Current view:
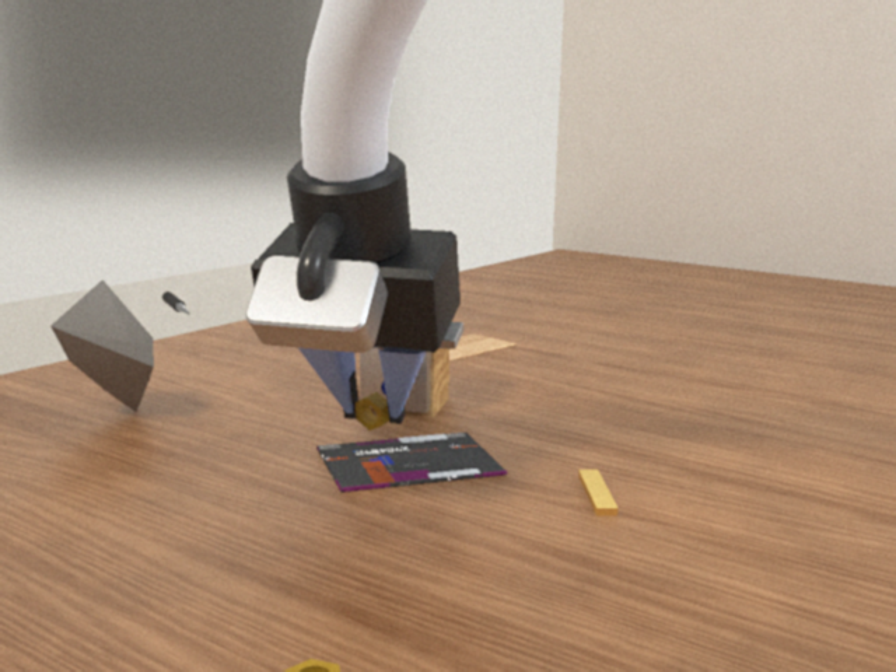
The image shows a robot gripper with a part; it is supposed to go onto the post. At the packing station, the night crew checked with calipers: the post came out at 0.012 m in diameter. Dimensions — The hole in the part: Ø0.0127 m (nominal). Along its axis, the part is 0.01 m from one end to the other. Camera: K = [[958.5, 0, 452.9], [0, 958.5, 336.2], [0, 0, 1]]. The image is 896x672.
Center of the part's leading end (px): [378, 408]
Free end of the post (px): [389, 388]
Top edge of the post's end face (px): [389, 379]
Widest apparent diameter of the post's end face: 18 px
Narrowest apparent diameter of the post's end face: 16 px
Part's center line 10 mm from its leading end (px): [368, 414]
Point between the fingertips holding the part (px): [374, 417]
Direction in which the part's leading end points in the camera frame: [0.52, -0.32, 0.79]
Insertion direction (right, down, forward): [0.24, -0.22, 0.95]
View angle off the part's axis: 43.4°
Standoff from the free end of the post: 40 mm
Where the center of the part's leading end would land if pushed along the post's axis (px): [397, 389]
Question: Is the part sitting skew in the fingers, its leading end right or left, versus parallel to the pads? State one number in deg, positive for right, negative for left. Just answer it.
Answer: +17.2
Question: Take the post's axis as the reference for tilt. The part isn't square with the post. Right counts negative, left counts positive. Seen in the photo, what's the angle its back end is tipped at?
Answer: 17.3°
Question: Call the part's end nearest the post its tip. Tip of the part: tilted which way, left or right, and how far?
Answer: 17.3° to the right
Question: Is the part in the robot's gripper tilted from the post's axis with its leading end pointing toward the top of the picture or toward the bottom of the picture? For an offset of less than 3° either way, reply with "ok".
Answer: Up
